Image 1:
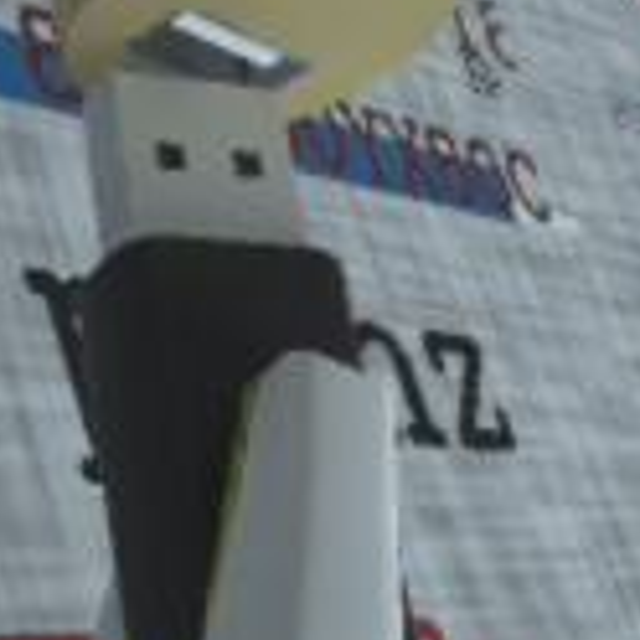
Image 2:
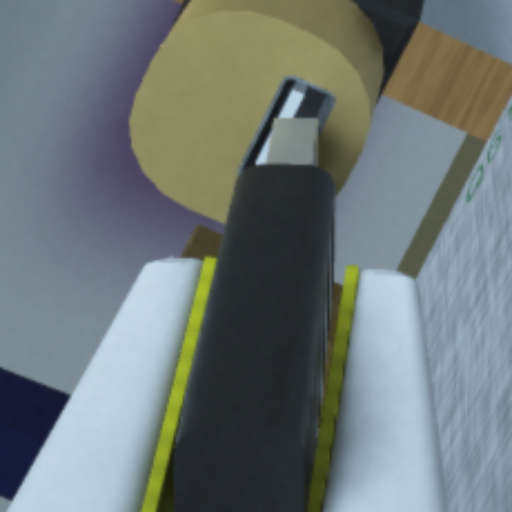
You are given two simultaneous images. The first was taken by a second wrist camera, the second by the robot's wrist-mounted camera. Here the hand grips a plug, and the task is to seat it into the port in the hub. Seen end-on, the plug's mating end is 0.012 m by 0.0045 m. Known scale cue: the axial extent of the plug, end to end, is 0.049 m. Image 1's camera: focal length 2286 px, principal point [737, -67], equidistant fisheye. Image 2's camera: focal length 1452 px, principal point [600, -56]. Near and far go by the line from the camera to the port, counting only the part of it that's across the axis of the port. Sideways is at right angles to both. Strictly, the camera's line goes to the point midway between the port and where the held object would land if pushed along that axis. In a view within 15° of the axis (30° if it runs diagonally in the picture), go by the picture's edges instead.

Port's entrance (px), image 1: [219, 57]
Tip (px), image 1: [181, 94]
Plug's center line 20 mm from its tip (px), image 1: [228, 396]
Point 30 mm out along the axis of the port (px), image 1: [336, 499]
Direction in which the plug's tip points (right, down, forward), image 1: [-0.24, -0.84, 0.48]
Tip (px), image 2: [296, 168]
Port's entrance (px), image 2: [286, 136]
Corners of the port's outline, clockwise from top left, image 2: [288, 76], [334, 97], [284, 194], [239, 175]
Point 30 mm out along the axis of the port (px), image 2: [226, 293]
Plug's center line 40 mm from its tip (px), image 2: [253, 428]
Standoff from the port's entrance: 2 mm
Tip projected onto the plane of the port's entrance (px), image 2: [299, 159]
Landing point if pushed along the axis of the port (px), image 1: [174, 66]
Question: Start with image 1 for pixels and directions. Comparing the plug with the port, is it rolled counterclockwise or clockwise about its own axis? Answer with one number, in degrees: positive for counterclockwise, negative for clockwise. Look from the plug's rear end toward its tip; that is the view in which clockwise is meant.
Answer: 23
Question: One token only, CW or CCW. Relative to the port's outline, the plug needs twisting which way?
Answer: CW
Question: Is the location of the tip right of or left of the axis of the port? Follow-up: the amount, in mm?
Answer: Left, 3 mm
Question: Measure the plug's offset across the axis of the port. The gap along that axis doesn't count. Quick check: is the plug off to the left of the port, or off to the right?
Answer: It's off to the left.
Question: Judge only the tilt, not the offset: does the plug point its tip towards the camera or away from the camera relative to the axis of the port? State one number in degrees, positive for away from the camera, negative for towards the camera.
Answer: -2
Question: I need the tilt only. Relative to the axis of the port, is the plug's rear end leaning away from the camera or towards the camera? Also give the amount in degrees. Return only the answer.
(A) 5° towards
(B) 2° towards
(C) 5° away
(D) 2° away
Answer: D
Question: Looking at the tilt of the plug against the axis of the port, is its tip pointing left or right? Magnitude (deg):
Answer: Right, 5°
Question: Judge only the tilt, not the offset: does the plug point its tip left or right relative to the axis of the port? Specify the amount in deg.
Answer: Right, 5°
